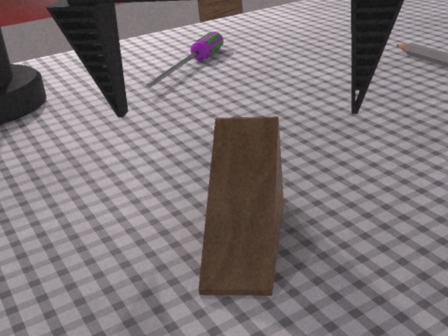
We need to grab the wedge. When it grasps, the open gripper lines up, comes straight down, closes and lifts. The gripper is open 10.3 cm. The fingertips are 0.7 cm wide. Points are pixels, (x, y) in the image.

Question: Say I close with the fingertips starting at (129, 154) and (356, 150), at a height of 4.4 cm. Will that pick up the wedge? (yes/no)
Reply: no
